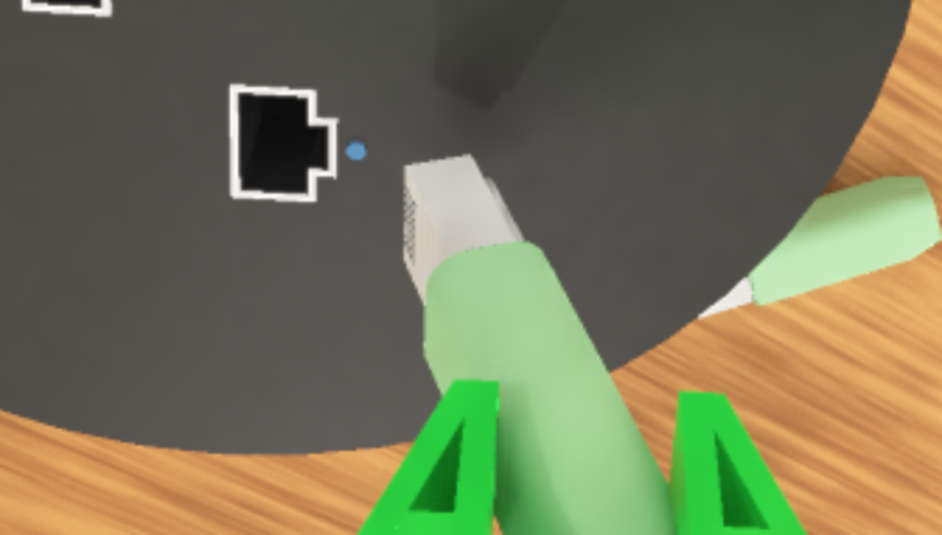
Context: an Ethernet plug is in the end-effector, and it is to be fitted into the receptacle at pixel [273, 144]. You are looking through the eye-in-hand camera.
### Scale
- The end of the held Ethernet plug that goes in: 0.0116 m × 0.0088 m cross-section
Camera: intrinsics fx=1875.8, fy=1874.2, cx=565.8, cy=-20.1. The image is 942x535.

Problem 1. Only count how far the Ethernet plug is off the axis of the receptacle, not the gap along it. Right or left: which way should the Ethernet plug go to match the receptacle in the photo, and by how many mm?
Left, 17 mm

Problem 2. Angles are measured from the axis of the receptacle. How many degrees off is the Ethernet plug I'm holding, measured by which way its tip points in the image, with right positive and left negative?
-21.6°

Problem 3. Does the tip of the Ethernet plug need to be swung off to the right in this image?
Yes.

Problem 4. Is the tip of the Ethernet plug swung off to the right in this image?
No.
